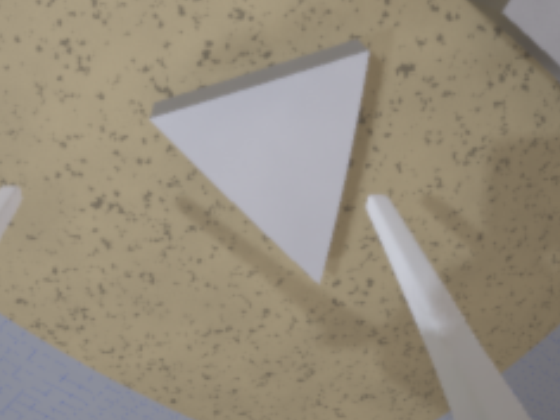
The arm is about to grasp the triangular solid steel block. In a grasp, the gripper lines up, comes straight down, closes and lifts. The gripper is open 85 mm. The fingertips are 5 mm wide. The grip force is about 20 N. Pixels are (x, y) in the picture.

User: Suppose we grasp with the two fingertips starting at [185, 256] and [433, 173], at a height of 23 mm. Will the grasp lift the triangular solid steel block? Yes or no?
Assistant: No
